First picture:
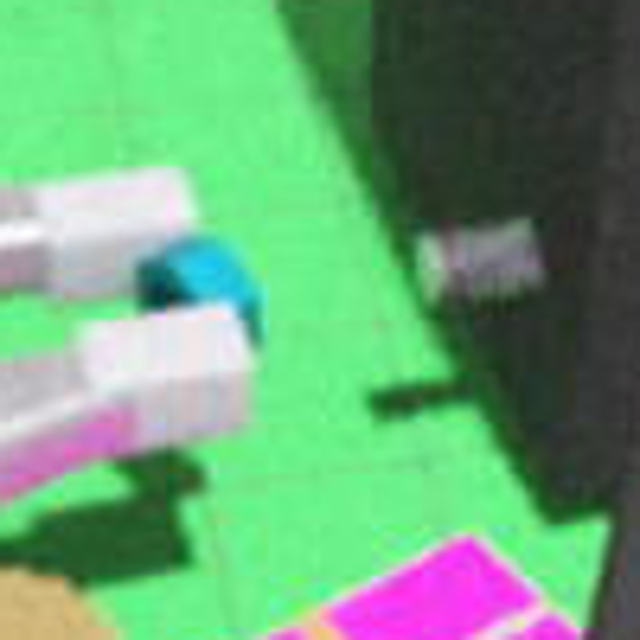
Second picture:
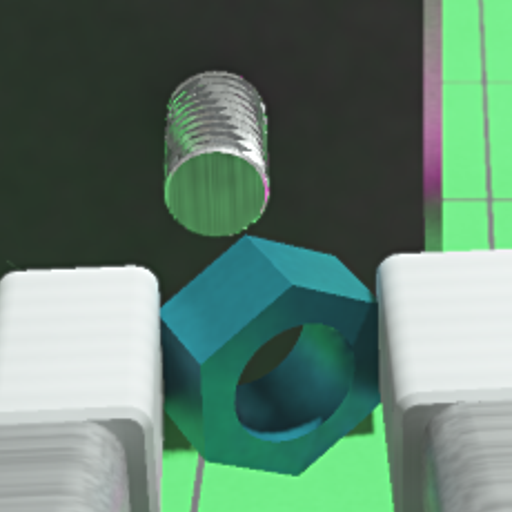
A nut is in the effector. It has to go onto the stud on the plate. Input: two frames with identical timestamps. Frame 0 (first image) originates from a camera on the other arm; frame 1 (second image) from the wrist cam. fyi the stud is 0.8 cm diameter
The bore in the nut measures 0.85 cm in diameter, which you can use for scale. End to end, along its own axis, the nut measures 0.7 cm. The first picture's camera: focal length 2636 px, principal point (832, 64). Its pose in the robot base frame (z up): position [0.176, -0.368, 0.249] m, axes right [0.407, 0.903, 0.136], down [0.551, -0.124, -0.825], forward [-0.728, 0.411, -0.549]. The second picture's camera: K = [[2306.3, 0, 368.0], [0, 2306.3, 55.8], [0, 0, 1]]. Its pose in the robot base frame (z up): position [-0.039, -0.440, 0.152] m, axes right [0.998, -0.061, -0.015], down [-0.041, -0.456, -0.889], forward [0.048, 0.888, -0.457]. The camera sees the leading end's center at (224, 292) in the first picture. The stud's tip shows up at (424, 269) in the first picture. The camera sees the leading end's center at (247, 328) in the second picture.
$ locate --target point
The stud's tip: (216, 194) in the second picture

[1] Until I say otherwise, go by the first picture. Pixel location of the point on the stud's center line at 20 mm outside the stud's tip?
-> (244, 298)
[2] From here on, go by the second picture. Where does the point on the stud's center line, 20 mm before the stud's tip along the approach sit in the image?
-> (217, 346)
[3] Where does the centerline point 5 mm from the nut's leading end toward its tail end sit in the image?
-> (282, 368)
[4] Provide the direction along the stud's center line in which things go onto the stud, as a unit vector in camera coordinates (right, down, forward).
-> [-0.06, -0.46, 0.89]
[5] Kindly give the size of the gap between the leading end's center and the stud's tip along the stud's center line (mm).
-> 22.6 mm
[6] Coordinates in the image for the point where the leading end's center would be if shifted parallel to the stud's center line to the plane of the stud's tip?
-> (242, 156)
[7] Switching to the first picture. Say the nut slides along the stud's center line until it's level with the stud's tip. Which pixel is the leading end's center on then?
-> (431, 258)
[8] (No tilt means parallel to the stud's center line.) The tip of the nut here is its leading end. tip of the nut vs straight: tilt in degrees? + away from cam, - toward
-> +19°
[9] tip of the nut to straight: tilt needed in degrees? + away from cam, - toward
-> -19°
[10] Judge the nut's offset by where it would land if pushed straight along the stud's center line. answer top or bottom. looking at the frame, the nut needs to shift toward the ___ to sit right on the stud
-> bottom
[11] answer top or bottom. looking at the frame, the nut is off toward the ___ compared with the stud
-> top
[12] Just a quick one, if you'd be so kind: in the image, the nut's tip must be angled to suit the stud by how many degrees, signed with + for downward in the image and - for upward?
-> +17°
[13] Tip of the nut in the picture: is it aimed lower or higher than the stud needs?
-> higher
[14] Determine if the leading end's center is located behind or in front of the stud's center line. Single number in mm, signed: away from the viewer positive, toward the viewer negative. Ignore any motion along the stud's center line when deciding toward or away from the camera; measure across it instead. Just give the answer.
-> -3.6
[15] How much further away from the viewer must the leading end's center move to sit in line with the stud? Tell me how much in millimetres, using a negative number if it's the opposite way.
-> 3.6
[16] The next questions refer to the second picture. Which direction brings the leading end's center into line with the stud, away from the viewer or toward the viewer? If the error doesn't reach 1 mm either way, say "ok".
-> away
